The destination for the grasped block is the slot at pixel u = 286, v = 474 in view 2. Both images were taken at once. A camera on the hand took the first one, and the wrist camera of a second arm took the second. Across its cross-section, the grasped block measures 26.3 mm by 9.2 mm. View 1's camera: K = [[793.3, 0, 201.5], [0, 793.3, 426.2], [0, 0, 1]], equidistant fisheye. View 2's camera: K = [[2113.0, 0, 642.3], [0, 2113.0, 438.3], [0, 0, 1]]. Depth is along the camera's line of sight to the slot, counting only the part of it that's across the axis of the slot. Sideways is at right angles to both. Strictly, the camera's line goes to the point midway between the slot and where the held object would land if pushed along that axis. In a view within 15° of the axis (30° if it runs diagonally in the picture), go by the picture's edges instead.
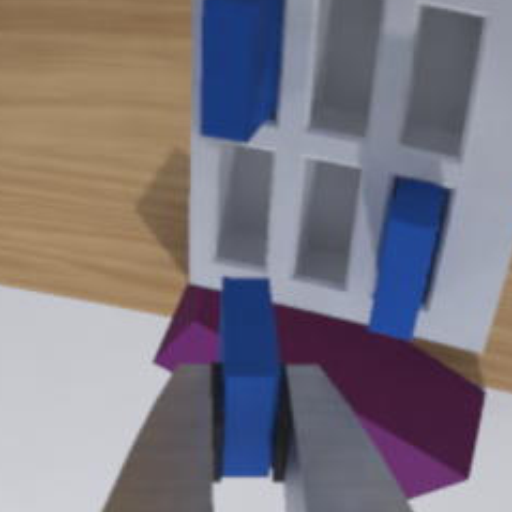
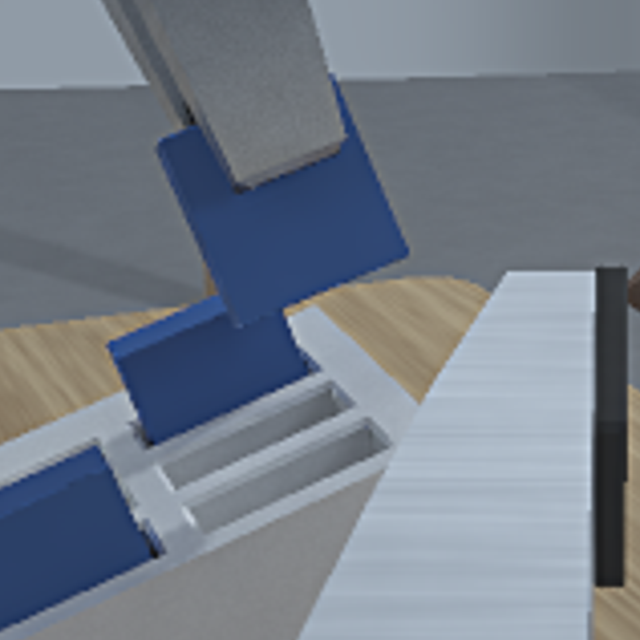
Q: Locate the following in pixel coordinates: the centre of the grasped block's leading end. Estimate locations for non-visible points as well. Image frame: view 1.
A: (242, 329)

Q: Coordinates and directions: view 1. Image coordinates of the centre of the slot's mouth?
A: (242, 208)

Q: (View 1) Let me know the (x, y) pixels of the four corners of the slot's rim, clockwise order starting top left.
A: (218, 143), (272, 152), (263, 269), (214, 259)

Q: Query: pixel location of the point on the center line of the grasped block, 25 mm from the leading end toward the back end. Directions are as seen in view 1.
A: (248, 417)

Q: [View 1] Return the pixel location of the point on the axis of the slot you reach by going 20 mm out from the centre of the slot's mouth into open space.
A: (210, 255)

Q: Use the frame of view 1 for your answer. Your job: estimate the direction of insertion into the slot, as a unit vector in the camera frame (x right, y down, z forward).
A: [0.34, -0.66, 0.67]

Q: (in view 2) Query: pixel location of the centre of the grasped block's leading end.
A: (322, 292)

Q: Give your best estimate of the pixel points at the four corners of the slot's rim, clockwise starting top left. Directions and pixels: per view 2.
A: (185, 503), (364, 420), (388, 445), (204, 532)

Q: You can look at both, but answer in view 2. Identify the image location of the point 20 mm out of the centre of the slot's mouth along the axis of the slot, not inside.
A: (236, 354)

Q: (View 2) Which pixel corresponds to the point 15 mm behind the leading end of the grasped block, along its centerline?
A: (280, 196)

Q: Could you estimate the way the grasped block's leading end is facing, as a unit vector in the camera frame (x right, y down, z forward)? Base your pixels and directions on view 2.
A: [0.38, 0.91, 0.13]

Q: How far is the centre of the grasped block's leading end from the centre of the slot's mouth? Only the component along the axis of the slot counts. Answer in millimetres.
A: 20 mm

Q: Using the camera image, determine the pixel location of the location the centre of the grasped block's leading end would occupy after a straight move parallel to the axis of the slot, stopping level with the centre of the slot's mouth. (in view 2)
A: (369, 412)

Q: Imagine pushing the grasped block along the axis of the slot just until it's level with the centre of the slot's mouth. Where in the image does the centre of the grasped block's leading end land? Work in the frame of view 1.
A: (270, 276)

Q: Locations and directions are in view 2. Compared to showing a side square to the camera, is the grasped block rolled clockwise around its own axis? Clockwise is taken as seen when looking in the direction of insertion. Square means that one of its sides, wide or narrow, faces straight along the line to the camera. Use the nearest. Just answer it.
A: no

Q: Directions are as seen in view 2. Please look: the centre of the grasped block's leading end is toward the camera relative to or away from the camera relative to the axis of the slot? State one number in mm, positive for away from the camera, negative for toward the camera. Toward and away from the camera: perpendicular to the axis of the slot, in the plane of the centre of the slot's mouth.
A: 10

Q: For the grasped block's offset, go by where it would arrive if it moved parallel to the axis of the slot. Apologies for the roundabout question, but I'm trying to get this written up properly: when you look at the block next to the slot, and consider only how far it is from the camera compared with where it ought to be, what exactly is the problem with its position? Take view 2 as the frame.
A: It's too far from the camera

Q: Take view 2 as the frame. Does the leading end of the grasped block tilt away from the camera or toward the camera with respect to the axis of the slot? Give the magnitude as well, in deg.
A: toward, 20.2 degrees

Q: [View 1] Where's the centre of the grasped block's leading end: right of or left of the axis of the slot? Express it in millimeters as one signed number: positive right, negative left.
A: 13

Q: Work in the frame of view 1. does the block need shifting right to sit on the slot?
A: no
